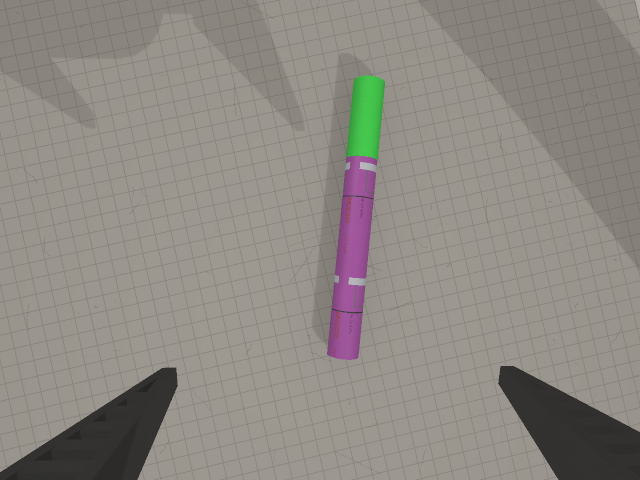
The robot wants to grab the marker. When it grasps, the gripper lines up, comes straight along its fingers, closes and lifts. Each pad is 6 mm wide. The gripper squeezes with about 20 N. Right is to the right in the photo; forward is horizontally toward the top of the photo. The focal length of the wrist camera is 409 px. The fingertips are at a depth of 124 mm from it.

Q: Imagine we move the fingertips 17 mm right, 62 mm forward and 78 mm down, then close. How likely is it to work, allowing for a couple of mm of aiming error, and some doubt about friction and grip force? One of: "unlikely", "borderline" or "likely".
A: borderline

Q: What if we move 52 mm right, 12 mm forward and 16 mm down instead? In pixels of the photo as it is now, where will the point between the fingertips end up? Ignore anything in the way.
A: [485, 325]

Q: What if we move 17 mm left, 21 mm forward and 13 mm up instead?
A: [280, 313]

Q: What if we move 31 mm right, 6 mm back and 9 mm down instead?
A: [431, 385]
